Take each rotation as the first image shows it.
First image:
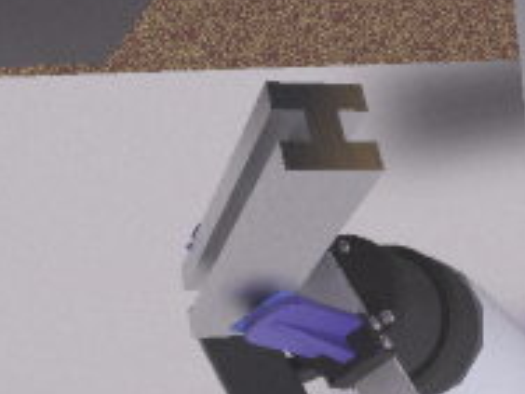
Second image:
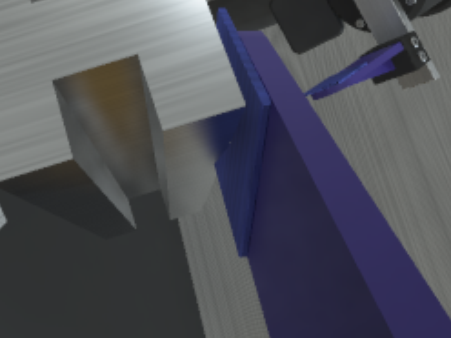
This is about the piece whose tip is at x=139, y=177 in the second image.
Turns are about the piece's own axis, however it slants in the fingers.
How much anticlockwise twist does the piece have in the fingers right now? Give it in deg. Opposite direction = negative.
-16.0
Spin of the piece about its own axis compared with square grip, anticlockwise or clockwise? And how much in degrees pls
clockwise, 16.0°
